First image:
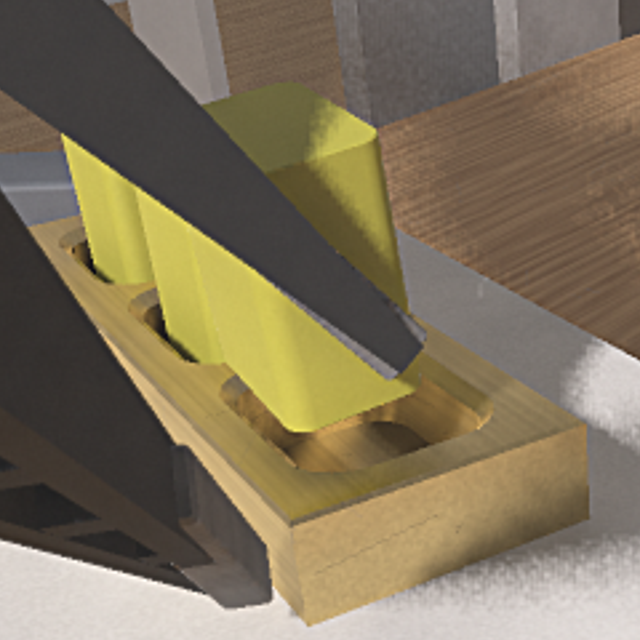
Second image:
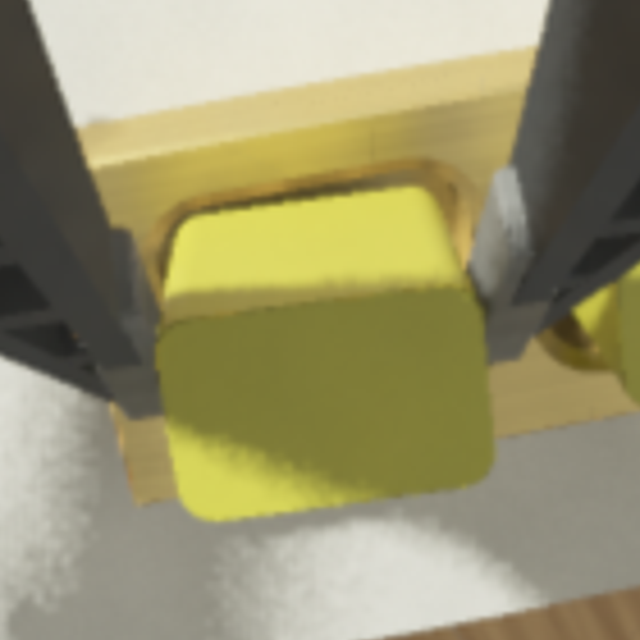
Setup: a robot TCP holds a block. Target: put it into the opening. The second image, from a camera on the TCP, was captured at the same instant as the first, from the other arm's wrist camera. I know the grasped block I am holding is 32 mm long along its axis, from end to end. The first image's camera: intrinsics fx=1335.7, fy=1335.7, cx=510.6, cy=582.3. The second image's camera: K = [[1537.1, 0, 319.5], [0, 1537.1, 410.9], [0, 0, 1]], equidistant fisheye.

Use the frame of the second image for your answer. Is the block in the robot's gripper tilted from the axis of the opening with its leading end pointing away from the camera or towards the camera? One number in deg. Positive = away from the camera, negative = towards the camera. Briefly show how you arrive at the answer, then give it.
If it were straight, the block would be seen about 23° from end-on
It's seen about 18° from end-on
Its rear end leans 23 - 18 = 5° towards the camera, so its leading end points away from the camera
Answer: 5

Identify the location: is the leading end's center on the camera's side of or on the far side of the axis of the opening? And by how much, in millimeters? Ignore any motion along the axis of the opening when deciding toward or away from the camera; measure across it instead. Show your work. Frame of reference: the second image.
The second image: leading end at [316, 287], opening at [324, 302]
The first image: leading end at [320, 370], opening at [353, 398]
Let g be the gap along the axis, d the offset away from the second image's camera, and s the offset to the right in the second image
s ≈ -0.4 mm
In the second image it looks -1.7 mm out along the axis: 0.4 g + 0.92 d = -1.7
In the first image it looks 4.1 mm out along the axis: 0.91 g + 0.19 d + 0.38 s = 4.1
Solving: g = 5.6 mm, d = -4.3 mm
Answer: 4.3 mm to the camera's side

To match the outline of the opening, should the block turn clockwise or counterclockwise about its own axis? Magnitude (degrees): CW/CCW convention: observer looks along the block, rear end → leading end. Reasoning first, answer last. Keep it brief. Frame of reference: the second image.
Across its leading end, its midline runs from [185, 305] to [447, 270]
Matched to the opening, that would run from [186, 309] to [446, 266]
So it's rolled about 2° clockwise
Answer: 2° counterclockwise

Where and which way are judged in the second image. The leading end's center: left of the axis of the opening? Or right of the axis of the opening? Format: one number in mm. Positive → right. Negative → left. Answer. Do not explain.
-0.4

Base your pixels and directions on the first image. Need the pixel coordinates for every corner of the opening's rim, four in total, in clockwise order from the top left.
[219, 382], [380, 334], [497, 415], [319, 475]

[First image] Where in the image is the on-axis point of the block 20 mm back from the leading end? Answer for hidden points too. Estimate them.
[286, 223]

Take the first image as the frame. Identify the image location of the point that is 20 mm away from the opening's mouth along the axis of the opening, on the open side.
[331, 251]

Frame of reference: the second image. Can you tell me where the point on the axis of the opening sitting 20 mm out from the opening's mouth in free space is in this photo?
[346, 384]

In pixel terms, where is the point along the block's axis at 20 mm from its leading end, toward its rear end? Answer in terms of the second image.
[323, 357]

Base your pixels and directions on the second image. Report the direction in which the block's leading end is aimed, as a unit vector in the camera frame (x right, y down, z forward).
[-0.03, -0.38, 0.92]

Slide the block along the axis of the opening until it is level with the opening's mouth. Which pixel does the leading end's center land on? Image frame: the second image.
[311, 268]

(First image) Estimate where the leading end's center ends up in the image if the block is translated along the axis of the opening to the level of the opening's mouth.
[326, 409]
